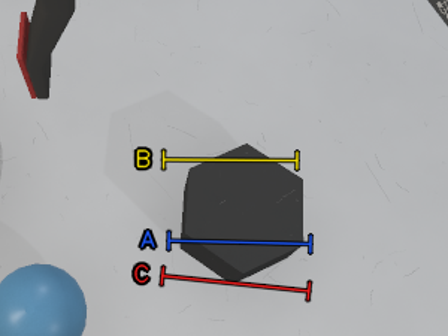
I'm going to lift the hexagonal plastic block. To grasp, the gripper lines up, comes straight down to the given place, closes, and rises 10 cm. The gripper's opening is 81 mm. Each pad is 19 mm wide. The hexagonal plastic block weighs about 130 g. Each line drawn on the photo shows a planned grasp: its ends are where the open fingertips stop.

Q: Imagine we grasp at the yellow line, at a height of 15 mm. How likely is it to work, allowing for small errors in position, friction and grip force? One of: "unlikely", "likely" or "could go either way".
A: unlikely
